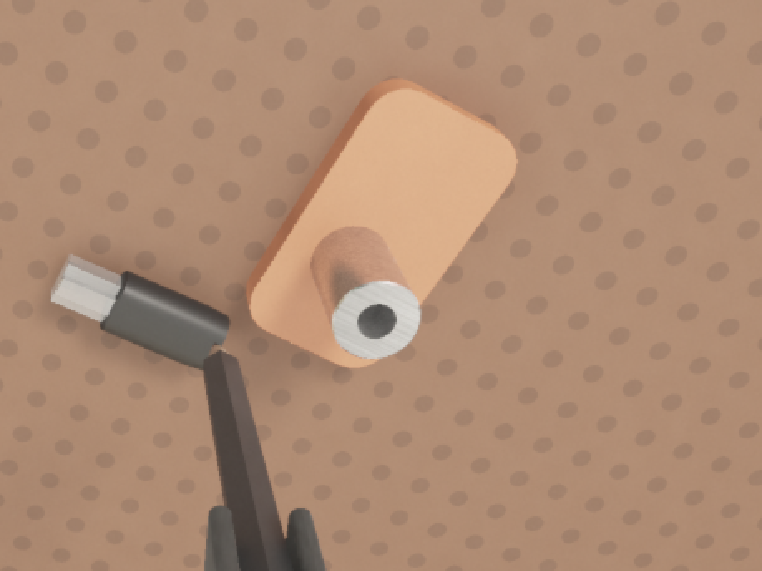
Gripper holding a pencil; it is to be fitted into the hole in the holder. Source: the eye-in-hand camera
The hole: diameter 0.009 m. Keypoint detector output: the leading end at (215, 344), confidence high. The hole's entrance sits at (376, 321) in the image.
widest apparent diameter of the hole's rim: 41 px
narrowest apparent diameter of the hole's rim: 34 px
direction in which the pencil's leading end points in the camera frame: [0.03, -0.31, 0.95]
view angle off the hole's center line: 31 degrees
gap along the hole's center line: 7.3 mm
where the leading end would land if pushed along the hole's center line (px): (213, 328)
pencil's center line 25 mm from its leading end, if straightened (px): (224, 405)
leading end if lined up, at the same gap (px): (383, 337)
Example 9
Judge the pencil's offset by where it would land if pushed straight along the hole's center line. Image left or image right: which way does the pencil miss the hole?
Image left
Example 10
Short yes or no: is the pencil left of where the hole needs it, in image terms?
Yes
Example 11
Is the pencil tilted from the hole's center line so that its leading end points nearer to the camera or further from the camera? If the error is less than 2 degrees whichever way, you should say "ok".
further
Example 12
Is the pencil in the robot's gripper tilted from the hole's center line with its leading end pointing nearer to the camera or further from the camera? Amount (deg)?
10 degrees further
